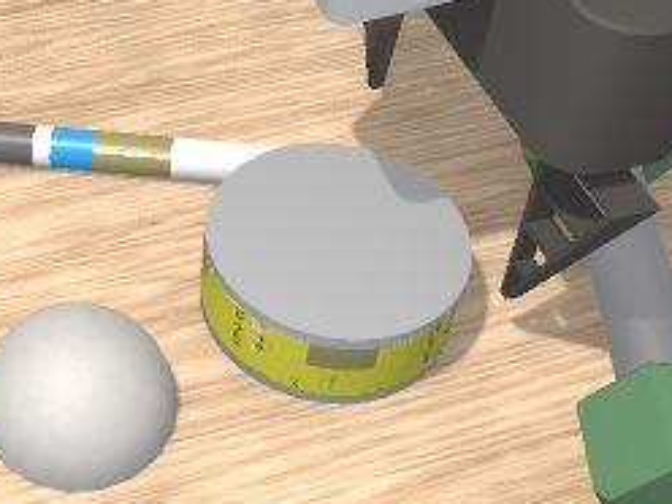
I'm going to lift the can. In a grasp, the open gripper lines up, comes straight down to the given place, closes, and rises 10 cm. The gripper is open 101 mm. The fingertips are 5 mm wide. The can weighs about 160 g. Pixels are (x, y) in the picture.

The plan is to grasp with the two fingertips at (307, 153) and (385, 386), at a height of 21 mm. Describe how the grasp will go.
It's held firmly, and lifts cleanly.
